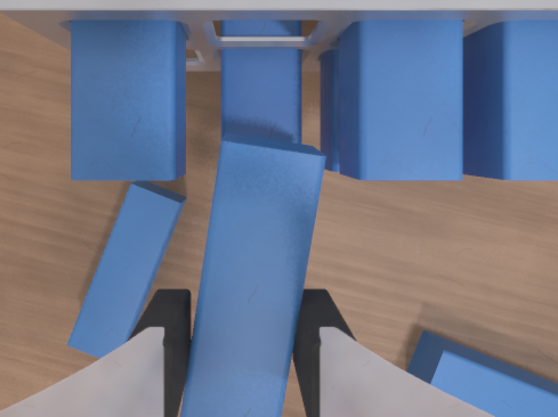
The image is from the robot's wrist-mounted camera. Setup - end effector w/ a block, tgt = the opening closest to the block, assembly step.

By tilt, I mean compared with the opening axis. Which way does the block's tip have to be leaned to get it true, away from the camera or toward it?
Away
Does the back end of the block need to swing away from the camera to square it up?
No
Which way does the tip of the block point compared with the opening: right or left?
Right
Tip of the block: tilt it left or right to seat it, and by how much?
Left by 9°
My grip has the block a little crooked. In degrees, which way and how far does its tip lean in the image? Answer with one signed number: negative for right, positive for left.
-9°
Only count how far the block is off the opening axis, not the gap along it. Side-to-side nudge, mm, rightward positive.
-1.7 mm
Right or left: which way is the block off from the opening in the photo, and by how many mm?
Right, 1.7 mm
